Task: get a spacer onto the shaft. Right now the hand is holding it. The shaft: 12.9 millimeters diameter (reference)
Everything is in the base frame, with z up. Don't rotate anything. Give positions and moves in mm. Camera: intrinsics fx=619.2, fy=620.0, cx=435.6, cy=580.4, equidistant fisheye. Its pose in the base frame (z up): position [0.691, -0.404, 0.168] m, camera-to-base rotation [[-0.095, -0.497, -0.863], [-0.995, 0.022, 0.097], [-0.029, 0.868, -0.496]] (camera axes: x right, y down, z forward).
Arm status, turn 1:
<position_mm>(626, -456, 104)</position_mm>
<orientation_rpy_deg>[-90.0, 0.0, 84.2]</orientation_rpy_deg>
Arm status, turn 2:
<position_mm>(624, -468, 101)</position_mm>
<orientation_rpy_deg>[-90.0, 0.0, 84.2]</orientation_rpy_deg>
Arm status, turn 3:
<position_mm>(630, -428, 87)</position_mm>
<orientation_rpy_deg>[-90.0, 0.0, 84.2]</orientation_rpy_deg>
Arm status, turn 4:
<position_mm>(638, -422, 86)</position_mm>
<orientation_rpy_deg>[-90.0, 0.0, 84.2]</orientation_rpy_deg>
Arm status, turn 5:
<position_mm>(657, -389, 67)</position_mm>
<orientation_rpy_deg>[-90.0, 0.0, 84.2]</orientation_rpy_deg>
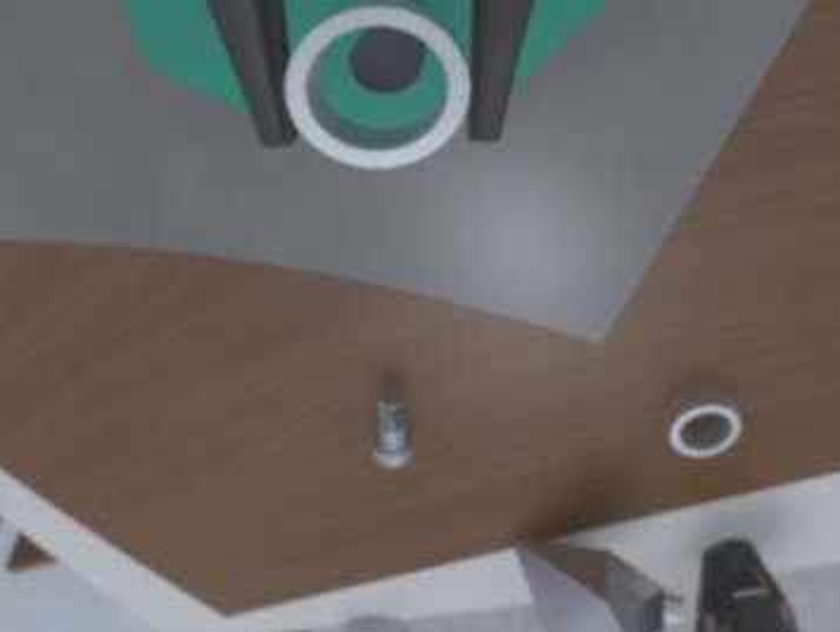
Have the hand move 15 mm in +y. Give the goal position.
(657, -374, 67)

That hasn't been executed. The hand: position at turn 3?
(630, -428, 87)

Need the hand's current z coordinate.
67
